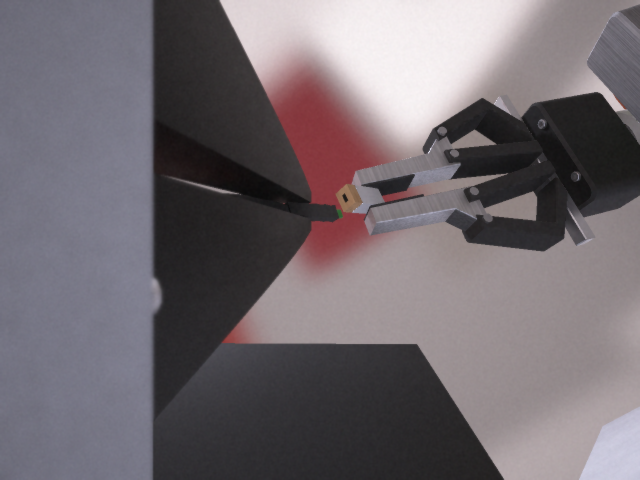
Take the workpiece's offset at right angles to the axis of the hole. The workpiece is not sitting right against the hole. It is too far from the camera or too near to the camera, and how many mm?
Too near to the camera, by 5.3 mm.
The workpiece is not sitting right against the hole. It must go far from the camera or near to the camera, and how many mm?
Far from the camera, by 5.3 mm.
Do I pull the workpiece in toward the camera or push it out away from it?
Push it out away from the camera, 5.3 mm.
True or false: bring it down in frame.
False
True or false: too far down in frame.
True
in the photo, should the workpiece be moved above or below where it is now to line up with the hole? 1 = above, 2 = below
1
